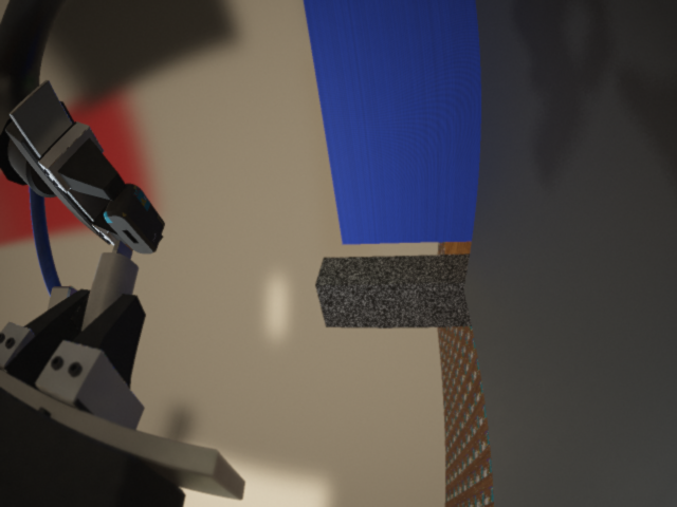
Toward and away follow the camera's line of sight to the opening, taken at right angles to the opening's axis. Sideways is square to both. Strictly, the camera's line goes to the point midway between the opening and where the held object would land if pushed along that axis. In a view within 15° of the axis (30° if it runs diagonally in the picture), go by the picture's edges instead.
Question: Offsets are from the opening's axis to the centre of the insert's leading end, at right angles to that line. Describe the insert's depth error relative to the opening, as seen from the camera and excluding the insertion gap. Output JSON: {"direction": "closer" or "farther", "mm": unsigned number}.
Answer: {"direction": "closer", "mm": 6}

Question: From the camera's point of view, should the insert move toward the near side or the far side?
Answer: Toward the far side.

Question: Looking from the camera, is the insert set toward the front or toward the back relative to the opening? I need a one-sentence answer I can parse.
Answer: It is set toward the front.

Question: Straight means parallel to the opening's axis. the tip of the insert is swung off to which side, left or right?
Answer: left

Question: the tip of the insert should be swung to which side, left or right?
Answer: right

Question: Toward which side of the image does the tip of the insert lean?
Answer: Left

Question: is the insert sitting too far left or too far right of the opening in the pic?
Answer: too far left

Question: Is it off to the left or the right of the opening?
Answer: left

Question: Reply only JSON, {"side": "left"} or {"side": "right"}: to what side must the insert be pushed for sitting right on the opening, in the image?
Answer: {"side": "right"}
